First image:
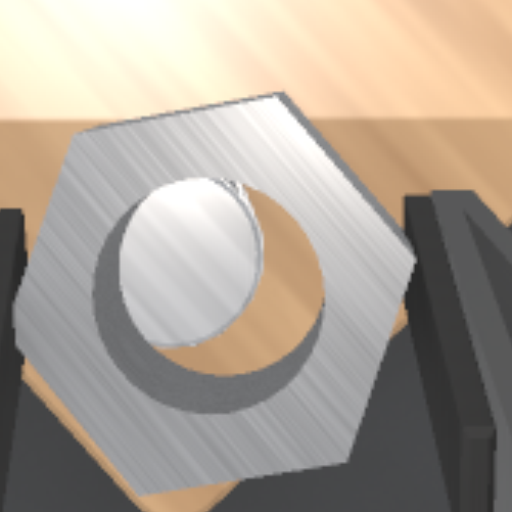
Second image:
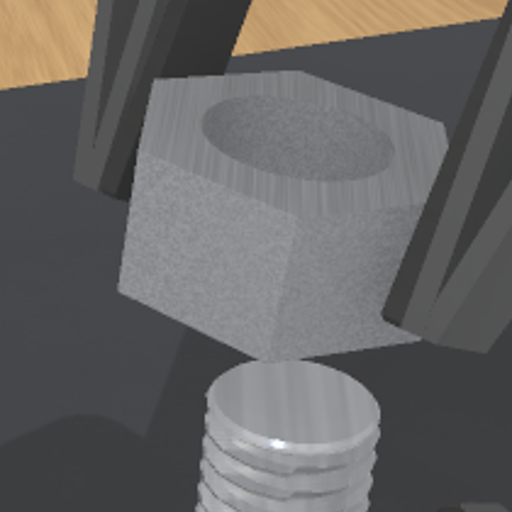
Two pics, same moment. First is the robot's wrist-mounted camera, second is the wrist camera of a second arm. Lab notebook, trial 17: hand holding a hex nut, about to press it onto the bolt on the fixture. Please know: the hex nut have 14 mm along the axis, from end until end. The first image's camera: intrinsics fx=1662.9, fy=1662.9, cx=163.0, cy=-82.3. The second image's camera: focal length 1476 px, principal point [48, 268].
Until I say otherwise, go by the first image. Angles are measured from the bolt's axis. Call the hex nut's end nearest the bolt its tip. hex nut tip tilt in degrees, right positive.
5.4
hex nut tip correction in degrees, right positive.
-5.4
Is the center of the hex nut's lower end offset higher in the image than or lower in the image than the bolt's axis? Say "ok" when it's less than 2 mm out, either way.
ok
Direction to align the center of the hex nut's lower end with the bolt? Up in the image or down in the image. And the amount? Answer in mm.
0 mm
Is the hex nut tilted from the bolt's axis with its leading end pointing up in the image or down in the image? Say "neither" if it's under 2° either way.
neither
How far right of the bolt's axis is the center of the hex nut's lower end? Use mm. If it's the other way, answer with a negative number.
+4
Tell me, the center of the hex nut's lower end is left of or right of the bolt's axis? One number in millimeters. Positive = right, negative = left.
+4
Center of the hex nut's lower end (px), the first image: [222, 269]
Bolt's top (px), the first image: [171, 256]
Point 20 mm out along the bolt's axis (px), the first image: [168, 289]
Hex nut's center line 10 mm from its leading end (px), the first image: [211, 288]
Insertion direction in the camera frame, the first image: [0.02, 0.08, 1.00]
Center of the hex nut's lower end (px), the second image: [269, 274]
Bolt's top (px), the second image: [294, 399]
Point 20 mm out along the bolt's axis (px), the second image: [319, 196]
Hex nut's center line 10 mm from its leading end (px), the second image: [289, 174]
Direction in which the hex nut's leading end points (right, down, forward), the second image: [-0.10, 0.86, 0.50]
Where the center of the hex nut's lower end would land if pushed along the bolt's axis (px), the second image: [257, 381]
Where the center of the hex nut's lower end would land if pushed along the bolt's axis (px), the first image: [220, 252]
